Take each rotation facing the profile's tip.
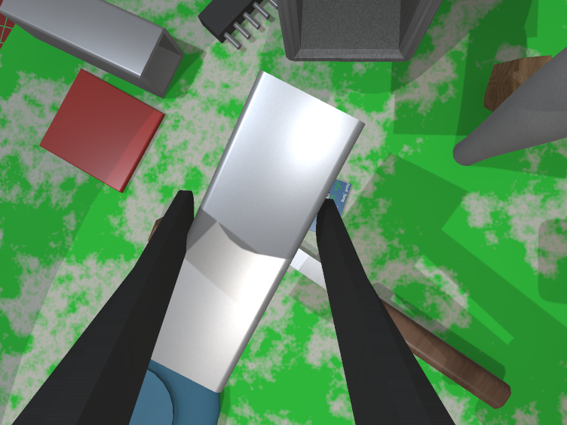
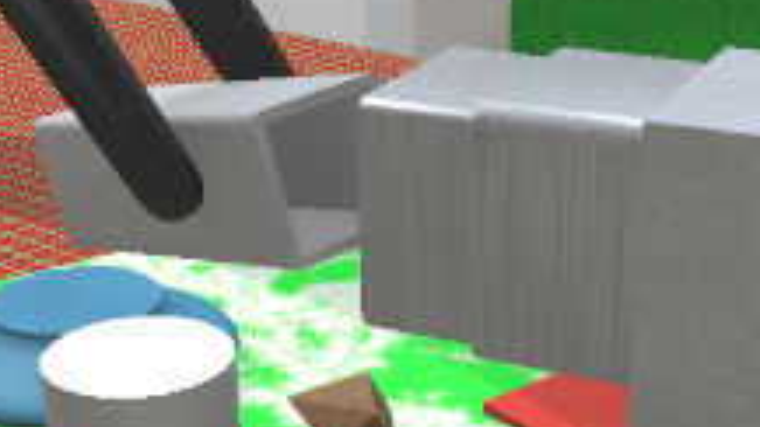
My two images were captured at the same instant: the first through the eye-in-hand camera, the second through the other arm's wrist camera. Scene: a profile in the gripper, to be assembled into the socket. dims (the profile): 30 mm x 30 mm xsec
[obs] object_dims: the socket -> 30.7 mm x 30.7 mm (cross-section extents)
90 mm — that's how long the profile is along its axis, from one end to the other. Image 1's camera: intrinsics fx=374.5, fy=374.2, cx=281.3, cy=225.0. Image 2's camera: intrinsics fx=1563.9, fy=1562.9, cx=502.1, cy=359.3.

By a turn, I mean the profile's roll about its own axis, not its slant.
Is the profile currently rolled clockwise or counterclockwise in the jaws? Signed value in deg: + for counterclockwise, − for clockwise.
-11
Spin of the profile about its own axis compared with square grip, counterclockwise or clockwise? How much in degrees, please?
11° clockwise
